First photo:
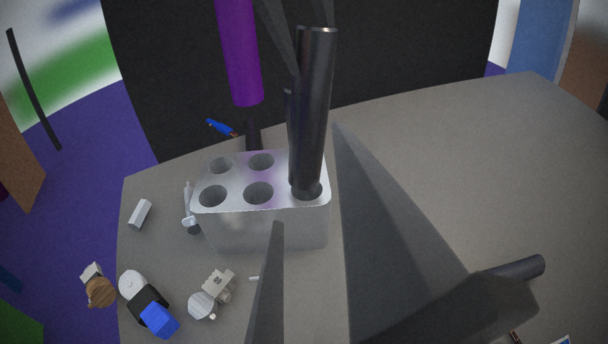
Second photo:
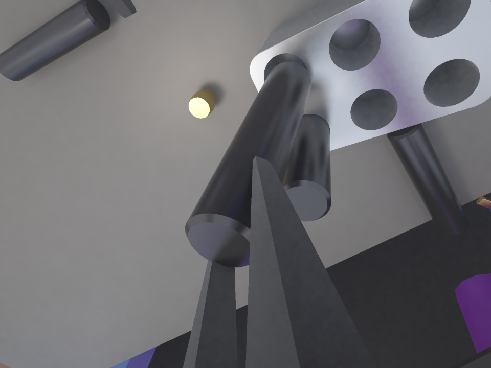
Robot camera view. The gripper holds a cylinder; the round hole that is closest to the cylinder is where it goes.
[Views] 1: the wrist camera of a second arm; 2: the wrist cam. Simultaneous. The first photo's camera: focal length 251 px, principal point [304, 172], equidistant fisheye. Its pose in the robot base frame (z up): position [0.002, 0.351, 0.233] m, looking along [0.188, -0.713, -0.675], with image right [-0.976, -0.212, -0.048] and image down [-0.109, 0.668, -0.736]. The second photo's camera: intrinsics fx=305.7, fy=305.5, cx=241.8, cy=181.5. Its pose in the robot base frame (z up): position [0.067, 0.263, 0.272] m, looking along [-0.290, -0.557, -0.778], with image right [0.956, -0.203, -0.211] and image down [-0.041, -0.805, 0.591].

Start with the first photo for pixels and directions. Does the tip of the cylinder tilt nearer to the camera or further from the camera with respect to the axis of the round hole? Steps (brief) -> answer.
Tip at [303, 181]
50 mm back along its center line: [307, 131]
If it were straight, that would be at [300, 133]
The difference has a component of 1.9 px further from the camera
At about 0.74 px/mm, that's 1.9 / 0.74 = 2.6 mm
Its back end leans asin(2.6 / 50) = 3° that way, so its tip points nearer to the camera
Final answer: nearer
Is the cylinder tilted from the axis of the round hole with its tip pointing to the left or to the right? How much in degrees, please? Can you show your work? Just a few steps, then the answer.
Tip at [303, 181]
50 mm back along its center line: [307, 131]
If it were straight, that would be at [300, 133]
The difference has a component of 7.6 px to the right
At about 1.34 px/mm, that's 7.6 / 1.34 = 5.7 mm
Its back end leans asin(5.7 / 50) = 7° that way, so its tip points to the left
Final answer: 7° left
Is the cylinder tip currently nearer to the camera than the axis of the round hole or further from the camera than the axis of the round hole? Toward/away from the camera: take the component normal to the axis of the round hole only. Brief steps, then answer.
The first photo: tip at [303, 181], round hole at [306, 189]
The second photo: tip at [289, 82], round hole at [285, 76]
Let g be the gap along the axis, d the offset away from the first photo's camera, and s the offset to the right in the first photo
s ≈ -2.2 mm
In the first photo it looks 6.6 mm out along the axis: 0.69 g + 0.72 d + 0.01 s = 6.6
In the second photo it looks 3.5 mm across the axis (right is positive): 0.63 d - 0.77 s = 3.5
Solving: g = 6.6 mm, d = 2.9 mm
Final answer: further
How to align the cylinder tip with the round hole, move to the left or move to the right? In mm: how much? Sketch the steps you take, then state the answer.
Tip at [303, 181], round hole at [306, 189]
Gap along the axis ≈ 6.7 mm
Pushed straight in, it lands at [304, 186]
Its miss has a component of 2.5 px to the left
Scale that way ≈ 1.13 px/mm
Offset = 2.5 / 1.13 = 2.2 mm
Final answer: 2.2 mm right
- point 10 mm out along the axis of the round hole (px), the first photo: [306, 180]
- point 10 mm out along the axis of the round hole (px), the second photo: [283, 81]
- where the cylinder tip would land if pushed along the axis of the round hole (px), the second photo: [290, 79]
